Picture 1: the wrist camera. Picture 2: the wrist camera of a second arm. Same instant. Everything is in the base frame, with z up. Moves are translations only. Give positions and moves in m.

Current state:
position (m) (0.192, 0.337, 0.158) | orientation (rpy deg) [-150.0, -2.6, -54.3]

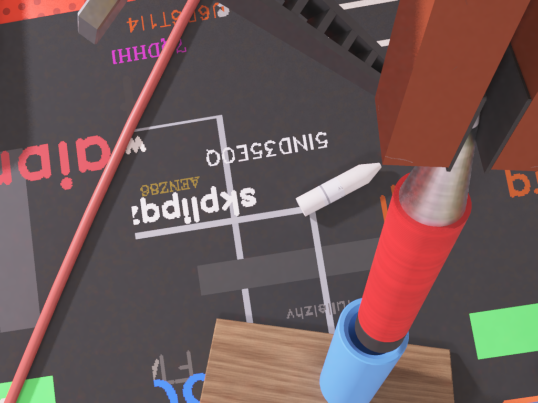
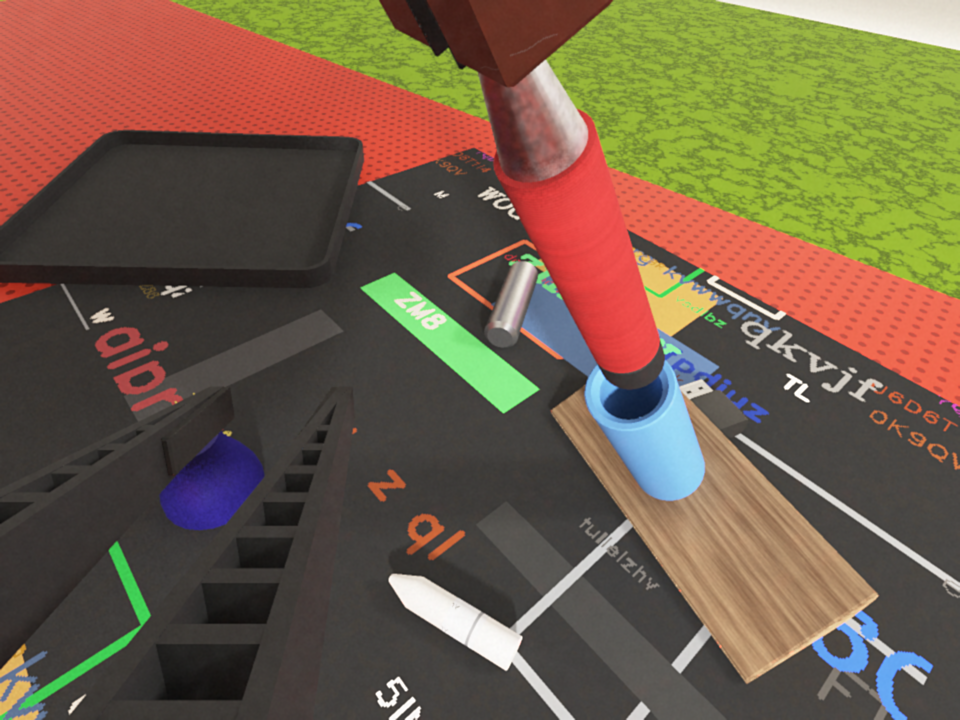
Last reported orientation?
[-150.0, -2.6, -54.3]
